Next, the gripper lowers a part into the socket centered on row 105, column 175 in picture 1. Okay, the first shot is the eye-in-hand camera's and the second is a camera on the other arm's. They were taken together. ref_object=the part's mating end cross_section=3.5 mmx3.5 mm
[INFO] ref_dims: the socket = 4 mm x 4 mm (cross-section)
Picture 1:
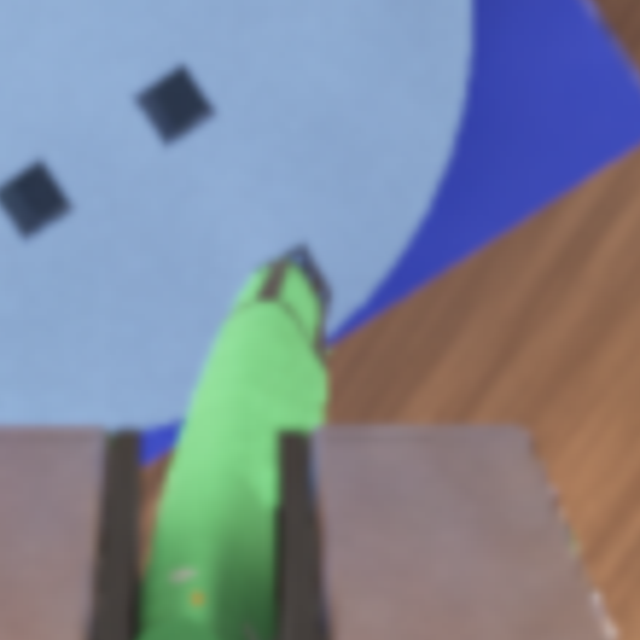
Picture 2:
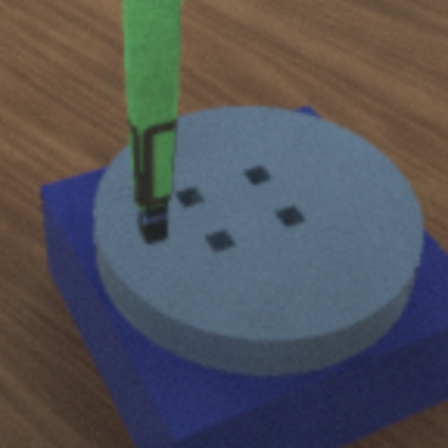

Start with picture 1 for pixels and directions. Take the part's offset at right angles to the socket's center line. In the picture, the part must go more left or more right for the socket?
More left
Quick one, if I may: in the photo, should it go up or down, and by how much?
Up, 9.6 mm
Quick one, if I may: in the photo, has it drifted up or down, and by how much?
Down, 9.6 mm
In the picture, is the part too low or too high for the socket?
It's too low in the picture.
